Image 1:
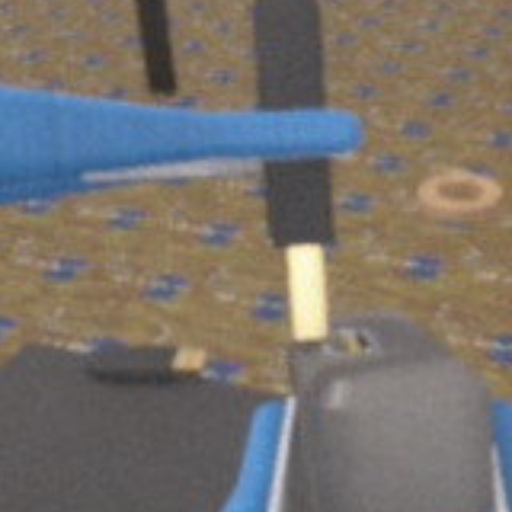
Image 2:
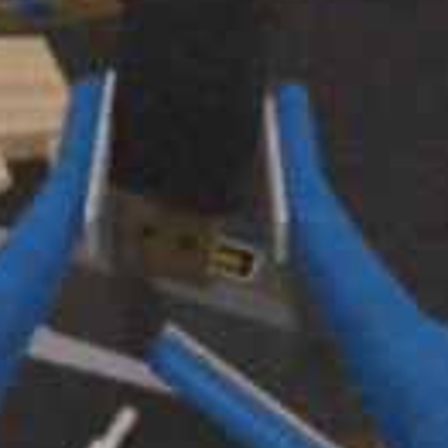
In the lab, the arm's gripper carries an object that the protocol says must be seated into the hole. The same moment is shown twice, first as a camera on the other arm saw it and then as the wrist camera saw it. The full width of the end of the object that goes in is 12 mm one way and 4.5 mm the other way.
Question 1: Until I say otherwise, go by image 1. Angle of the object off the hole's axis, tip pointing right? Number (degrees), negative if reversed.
0
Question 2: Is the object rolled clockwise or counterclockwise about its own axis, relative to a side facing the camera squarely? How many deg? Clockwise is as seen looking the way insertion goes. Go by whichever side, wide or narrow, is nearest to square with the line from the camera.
5 deg counterclockwise
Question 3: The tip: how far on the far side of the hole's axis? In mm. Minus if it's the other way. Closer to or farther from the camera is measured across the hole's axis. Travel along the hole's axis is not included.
3.7
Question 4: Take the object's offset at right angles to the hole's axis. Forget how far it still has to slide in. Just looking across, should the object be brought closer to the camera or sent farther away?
closer
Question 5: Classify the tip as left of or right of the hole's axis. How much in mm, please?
5.2 mm left
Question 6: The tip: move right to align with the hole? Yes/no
Yes
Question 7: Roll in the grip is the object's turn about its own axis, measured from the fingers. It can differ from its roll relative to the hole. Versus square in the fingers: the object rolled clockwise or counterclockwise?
Clockwise
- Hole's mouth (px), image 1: (346, 341)
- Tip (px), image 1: (306, 331)
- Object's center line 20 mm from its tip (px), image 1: (295, 179)
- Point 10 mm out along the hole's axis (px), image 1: (342, 264)
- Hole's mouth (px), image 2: (207, 252)
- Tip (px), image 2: (168, 260)
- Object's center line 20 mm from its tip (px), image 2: (183, 135)
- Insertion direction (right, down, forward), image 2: [-0.12, 0.89, 0.44]
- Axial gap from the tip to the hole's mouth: 0.9 mm
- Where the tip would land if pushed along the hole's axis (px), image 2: (167, 265)
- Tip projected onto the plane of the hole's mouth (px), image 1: (307, 338)
